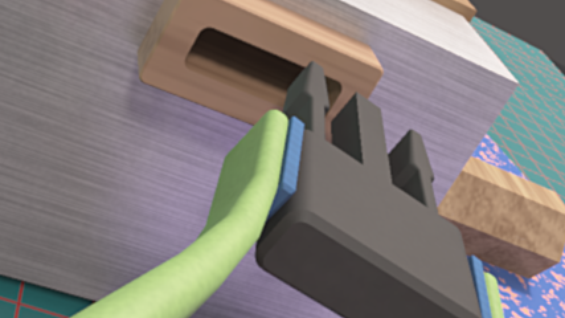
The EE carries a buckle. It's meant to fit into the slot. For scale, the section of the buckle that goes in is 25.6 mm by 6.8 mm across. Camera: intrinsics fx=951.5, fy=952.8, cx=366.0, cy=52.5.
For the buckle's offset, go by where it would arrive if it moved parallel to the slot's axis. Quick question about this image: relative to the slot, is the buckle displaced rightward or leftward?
It's displaced rightward.
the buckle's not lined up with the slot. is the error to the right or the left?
to the right
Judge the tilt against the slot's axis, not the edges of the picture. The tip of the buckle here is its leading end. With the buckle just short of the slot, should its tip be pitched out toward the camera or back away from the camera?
Out toward the camera
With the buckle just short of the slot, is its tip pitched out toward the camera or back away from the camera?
Back away from the camera
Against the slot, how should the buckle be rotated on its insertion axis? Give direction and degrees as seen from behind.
Anticlockwise 8°
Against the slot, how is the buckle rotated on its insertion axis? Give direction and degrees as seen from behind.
Clockwise 8°
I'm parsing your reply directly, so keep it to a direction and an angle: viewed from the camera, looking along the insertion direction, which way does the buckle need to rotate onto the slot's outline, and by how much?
counterclockwise 8°
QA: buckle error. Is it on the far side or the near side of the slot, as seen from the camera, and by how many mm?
Far side, 7.8 mm
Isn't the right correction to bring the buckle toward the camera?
Yes
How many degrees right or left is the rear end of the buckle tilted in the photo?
10° left.
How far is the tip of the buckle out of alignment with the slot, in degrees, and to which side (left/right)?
10 degrees, right
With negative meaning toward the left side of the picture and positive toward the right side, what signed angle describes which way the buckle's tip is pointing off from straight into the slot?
+10°
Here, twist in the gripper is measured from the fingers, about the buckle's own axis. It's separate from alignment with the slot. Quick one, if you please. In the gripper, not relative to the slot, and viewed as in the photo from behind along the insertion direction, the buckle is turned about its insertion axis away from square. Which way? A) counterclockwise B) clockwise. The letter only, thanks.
A
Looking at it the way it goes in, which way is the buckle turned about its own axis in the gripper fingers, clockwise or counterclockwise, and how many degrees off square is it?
3° counterclockwise
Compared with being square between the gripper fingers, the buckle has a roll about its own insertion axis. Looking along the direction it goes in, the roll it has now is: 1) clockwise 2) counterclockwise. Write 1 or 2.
2
